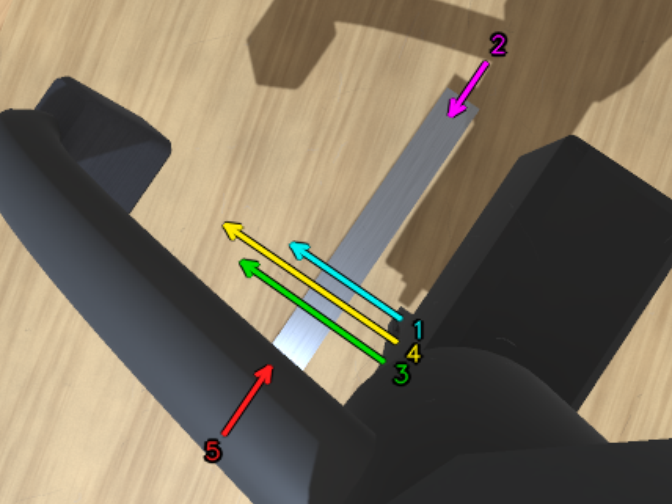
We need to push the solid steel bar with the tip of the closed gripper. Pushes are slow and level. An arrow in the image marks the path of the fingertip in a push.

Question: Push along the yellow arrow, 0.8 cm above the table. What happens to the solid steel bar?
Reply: It slides, and turns clockwise by about 45° (seen from above).
